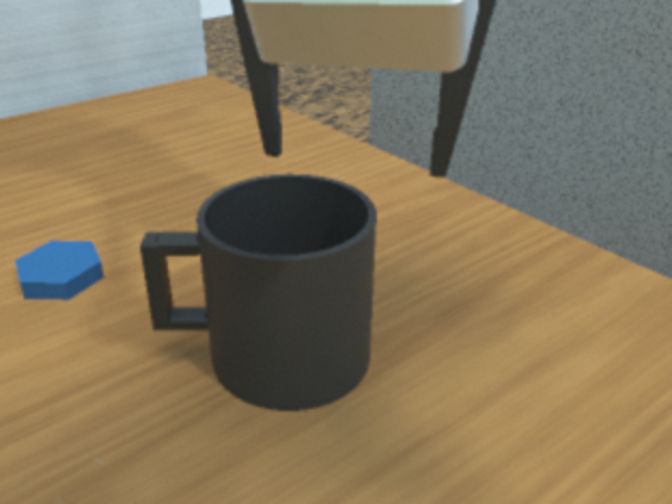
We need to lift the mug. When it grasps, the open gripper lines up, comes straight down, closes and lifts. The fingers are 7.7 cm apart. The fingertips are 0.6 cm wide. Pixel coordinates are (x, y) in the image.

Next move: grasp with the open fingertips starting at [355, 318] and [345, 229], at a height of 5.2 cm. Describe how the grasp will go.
It slips out as the fingers close.
